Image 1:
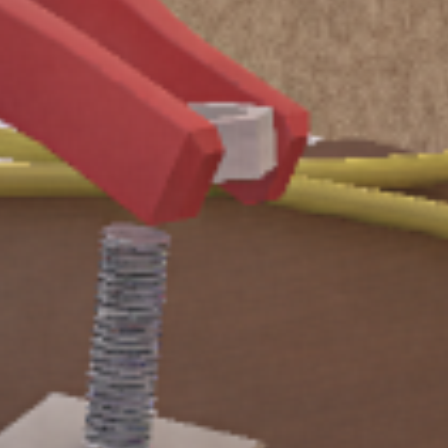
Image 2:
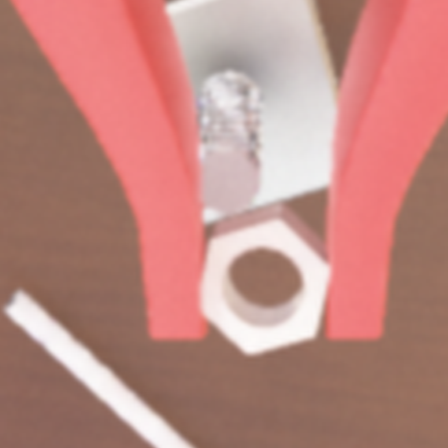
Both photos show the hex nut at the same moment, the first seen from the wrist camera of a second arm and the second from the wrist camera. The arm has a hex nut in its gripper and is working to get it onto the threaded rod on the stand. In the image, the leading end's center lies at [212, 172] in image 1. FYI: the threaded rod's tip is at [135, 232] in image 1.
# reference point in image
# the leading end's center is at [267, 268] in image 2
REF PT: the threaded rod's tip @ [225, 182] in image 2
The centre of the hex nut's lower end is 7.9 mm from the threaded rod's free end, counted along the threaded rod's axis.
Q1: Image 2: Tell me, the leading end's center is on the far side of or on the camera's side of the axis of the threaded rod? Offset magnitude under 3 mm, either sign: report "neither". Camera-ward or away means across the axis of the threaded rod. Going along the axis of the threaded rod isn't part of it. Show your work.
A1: Image 2: leading end at [267, 268], threaded rod at [225, 182]
Image 1: leading end at [212, 172], threaded rod at [135, 232]
Let g be the gap along the axis, d the offset away from image 2's camera, and s the offset to the right in image 2
s ≈ 4.8 mm
In image 2 it looks 8.6 mm out along the axis: 0.37 g + 0.93 d - 0.04 s = 8.6
In image 1 it looks 7.7 mm out along the axis: 0.97 g - 0.14 d + 0.19 s = 7.7
Solving: g = 7.9 mm, d = 6.3 mm
Answer: far side

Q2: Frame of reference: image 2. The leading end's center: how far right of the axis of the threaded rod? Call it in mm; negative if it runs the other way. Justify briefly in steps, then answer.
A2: Leading end at [267, 268], threaded rod at [225, 182]
Gap along the axis ≈ 7.9 mm
Pushed straight on, it lands at [267, 238]
Its miss has a component of 43.2 px right
Scale that way ≈ 8.91 px/mm
Offset = 43.2 / 8.91 = 4.8 mm
Answer: 4.8
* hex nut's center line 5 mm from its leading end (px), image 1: [209, 128]
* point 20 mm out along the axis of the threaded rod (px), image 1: [151, 59]
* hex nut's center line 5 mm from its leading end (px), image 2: [264, 283]
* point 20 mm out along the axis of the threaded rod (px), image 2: [221, 261]
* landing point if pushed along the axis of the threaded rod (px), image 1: [206, 241]
